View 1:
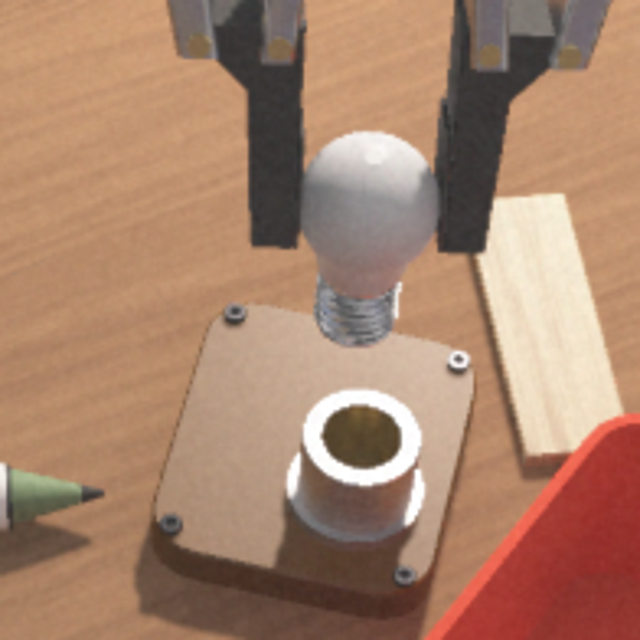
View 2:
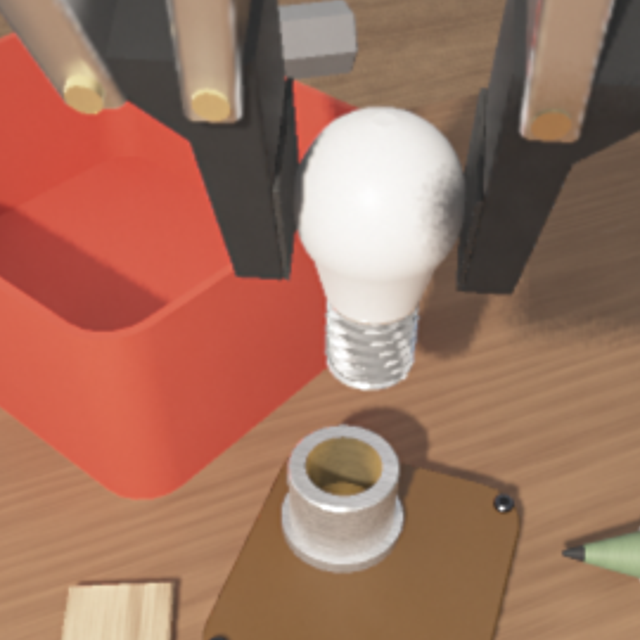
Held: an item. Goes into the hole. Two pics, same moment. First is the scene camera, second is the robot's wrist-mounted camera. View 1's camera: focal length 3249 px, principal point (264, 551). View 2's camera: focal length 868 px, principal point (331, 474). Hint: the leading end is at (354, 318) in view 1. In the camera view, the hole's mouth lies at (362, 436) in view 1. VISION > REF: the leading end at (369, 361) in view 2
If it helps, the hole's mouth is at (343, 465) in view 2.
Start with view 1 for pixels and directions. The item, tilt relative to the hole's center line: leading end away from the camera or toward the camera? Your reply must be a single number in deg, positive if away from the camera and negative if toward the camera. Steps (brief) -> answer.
Leading end at (354, 318)
30 mm back along its center line: (366, 221)
If it were straight, that would be at (366, 221)
The difference has a component of 0.0 px away from the camera
At about 3.89 px/mm, that's 0.0 / 3.89 = 0.0 mm
Its back end leans asin(0.0 / 30) = 0° that way
So: 0
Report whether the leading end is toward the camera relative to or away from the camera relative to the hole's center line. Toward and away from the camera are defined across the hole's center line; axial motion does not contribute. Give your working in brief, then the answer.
View 1: leading end at (354, 318), hole at (362, 436)
View 2: leading end at (369, 361), hole at (343, 465)
Let g be the gap along the axis, d the offset away from view 1's camera, and s the offset to the right in view 1
s ≈ -4.7 mm
In view 1 it looks 23.5 mm out along the axis: 0.6 g + 0.8 d = 23.5
In view 2 it looks 20.2 mm out along the axis: 0.64 g - 0.75 d + 0.14 s = 20.2
Solving: g = 35.7 mm, d = 2.6 mm
So: away
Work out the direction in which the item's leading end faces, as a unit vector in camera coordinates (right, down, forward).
[-0.06, 0.57, 0.82]
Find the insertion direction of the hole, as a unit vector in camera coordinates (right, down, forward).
[-0.06, 0.57, 0.82]
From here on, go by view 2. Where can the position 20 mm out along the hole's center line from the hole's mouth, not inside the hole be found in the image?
(346, 403)
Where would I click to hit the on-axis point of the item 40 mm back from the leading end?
(380, 173)
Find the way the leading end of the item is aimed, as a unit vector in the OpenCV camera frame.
[-0.01, 0.64, 0.77]
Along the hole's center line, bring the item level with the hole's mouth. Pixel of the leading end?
(362, 478)
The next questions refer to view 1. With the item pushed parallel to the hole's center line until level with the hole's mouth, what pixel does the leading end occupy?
(341, 423)
